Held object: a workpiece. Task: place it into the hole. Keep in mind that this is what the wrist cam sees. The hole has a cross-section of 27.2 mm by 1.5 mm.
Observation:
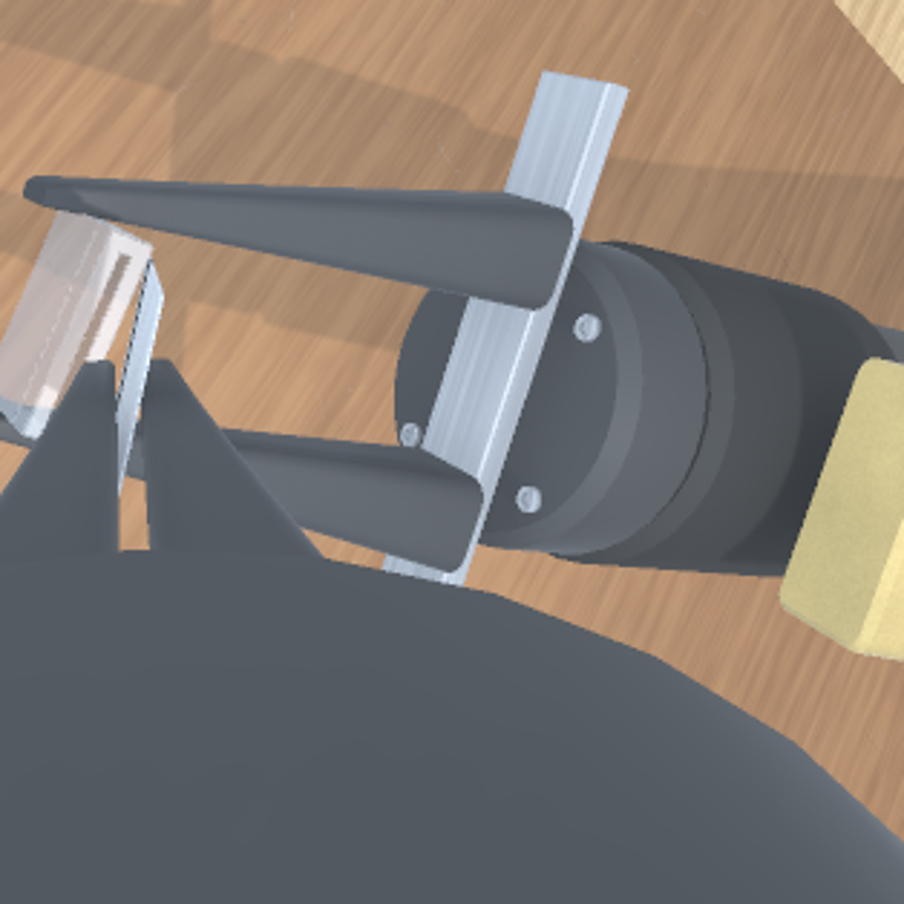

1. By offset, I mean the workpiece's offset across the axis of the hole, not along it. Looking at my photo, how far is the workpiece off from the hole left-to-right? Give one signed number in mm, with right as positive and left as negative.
+1.2 mm
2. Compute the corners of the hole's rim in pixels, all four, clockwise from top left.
(121, 254), (130, 258), (56, 426), (47, 423)
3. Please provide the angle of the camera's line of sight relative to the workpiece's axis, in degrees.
7.9 degrees
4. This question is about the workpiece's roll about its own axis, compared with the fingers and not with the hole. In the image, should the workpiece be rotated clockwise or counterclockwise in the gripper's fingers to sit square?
counterclockwise
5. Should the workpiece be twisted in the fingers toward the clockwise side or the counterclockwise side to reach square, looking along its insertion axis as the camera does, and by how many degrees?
the counterclockwise side, 14.8 degrees
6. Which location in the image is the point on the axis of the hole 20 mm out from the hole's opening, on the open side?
(135, 377)
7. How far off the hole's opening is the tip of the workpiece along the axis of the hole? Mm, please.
14.3 mm
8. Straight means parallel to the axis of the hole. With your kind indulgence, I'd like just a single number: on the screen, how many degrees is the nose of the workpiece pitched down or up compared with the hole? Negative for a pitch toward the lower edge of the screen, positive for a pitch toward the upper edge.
-7.5°
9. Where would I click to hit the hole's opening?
(88, 341)
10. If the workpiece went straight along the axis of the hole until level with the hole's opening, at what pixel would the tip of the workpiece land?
(96, 326)
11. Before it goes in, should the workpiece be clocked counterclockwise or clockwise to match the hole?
clockwise
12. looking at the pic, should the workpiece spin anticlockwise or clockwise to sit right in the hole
clockwise
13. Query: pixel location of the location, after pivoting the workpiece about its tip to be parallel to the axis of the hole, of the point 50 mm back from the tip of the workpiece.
(291, 469)
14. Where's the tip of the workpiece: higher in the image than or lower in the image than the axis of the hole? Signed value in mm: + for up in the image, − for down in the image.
2.1
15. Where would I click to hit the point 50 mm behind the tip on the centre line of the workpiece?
(133, 417)
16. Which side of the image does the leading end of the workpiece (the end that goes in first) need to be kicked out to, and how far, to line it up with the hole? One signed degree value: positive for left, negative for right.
19.4°
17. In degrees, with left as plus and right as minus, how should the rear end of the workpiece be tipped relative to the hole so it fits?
-19.4°
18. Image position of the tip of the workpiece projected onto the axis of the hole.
(121, 366)
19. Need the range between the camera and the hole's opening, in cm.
20.7 cm
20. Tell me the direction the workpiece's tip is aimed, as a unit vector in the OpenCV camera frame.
[0.01, -0.12, 0.99]
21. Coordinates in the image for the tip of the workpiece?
(129, 350)
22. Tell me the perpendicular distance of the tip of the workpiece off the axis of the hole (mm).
2.4 mm
